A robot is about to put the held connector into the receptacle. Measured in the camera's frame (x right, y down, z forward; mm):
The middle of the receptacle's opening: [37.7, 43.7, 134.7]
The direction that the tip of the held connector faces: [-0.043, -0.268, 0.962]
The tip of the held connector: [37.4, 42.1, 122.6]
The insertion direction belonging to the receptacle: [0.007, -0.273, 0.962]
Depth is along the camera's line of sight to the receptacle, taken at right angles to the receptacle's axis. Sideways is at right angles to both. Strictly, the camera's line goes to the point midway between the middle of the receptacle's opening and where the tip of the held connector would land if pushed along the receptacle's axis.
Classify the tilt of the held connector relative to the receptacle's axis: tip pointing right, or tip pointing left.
left
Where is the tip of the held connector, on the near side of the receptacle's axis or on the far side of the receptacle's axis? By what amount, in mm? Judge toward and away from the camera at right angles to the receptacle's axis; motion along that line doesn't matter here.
near side, 4.5 mm
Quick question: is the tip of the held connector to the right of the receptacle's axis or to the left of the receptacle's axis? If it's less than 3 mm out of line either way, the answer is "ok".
ok
